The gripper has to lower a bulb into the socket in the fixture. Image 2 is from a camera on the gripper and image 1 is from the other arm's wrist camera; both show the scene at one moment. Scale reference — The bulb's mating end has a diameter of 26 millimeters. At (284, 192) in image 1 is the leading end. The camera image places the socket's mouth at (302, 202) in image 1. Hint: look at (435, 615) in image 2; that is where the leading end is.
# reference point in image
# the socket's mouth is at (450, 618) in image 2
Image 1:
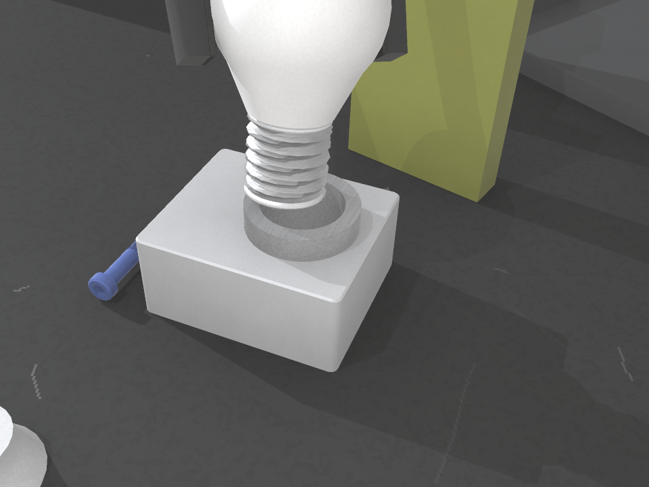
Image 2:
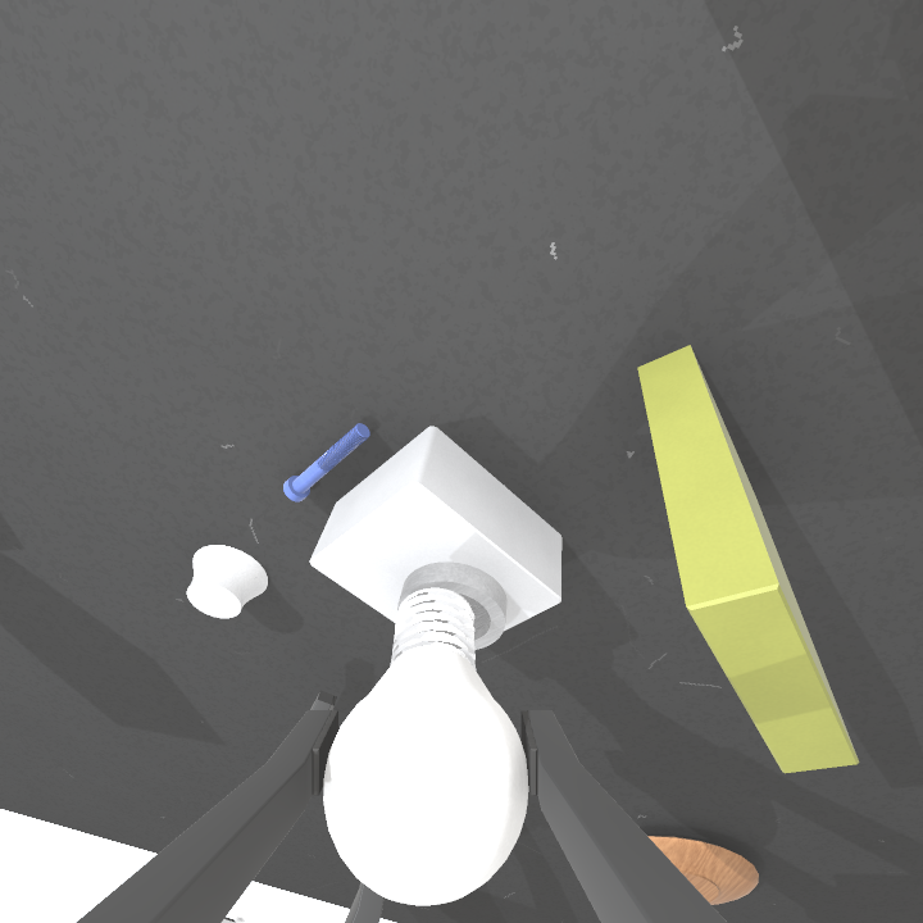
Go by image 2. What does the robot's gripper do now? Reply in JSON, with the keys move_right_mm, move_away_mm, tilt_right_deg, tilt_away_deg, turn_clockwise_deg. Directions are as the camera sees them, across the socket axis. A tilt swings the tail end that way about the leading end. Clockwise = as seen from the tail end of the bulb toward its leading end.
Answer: {"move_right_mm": 5.1, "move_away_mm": 3.1, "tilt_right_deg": -6, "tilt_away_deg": 9, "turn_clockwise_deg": 0}
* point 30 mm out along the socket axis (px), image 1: (303, 117)
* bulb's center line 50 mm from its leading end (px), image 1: (297, 29)
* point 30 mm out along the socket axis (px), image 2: (435, 700)
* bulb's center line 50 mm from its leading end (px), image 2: (428, 755)
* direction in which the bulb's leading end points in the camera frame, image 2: [0.00, -0.49, 0.87]
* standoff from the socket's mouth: 2 mm
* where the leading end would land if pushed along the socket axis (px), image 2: (436, 609)
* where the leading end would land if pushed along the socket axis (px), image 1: (284, 198)
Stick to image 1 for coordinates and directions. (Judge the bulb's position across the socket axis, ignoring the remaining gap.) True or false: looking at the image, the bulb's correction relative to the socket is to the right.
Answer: True
